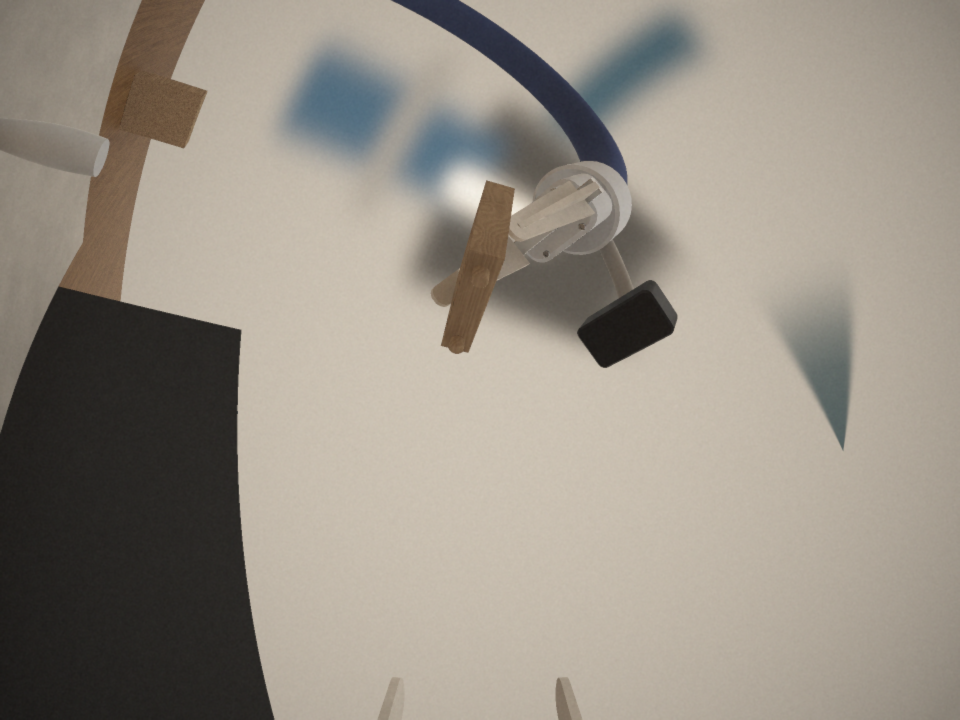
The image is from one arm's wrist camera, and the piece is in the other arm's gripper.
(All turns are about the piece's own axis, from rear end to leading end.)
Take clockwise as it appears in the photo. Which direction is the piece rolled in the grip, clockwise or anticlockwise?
anticlockwise
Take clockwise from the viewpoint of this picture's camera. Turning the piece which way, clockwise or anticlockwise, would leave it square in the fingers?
clockwise
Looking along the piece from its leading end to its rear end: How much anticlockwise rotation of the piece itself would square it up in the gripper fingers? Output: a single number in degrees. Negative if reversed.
-24
